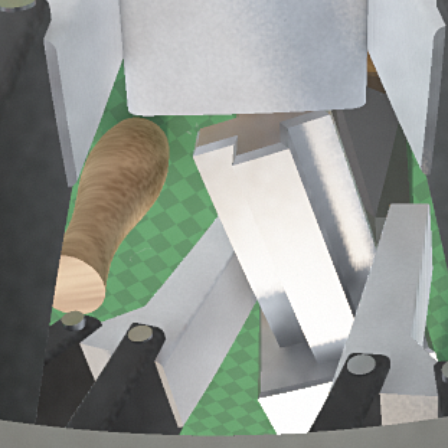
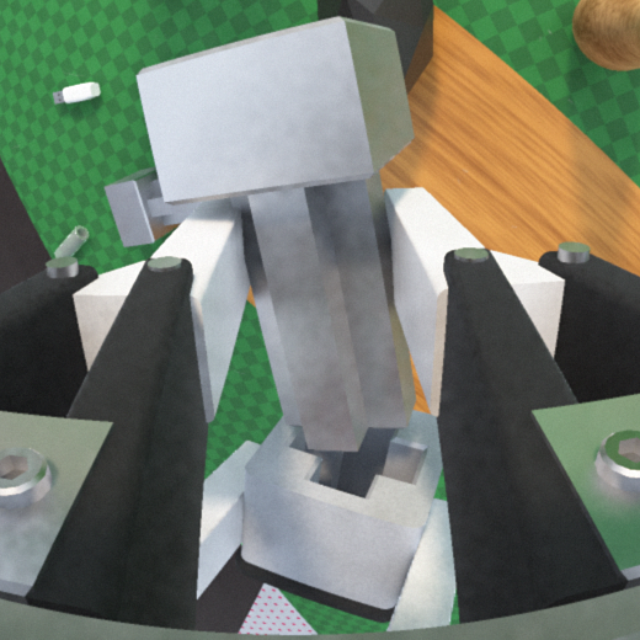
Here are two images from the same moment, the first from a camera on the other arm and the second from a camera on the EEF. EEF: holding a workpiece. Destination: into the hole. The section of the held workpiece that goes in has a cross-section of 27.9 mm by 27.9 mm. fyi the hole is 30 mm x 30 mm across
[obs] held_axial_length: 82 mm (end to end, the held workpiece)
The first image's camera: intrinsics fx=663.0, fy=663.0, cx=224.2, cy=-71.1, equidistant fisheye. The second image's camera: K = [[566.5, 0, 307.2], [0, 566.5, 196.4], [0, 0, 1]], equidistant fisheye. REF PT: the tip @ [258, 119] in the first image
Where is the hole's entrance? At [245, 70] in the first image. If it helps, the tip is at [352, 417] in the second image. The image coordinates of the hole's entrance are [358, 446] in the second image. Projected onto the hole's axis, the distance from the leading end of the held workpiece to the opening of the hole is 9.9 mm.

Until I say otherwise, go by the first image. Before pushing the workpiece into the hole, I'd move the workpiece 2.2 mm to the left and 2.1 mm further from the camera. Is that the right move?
Not yet. Tilt the workpiece's tail end 17.8 degrees to the left, pivoting on its tip. Then make that move, and push it straight in.
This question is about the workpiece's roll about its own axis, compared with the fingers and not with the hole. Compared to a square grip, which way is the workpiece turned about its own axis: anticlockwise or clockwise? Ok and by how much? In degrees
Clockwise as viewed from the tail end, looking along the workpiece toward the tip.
clockwise, 19.6 degrees
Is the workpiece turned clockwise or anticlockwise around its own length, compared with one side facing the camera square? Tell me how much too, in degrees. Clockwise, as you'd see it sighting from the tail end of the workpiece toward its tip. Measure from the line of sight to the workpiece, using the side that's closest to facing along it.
anticlockwise, 8.9 degrees
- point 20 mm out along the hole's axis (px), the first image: [248, 158]
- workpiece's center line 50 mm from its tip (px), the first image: [328, 298]
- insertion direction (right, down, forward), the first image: [-0.04, -0.99, -0.15]
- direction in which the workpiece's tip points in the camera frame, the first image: [-0.34, -0.93, -0.13]
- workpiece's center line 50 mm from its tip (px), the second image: [308, 204]
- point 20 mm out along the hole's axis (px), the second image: [370, 379]
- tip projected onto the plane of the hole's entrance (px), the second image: [346, 449]
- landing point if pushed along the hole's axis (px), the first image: [257, 73]
